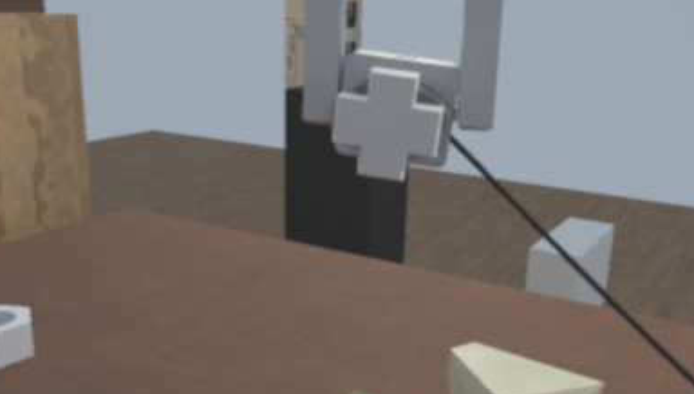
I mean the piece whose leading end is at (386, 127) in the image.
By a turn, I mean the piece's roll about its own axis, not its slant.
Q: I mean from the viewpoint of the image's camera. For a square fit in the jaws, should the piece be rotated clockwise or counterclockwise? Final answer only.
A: counterclockwise
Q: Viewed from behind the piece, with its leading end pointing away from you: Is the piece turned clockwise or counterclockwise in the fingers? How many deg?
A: counterclockwise, 5.7°
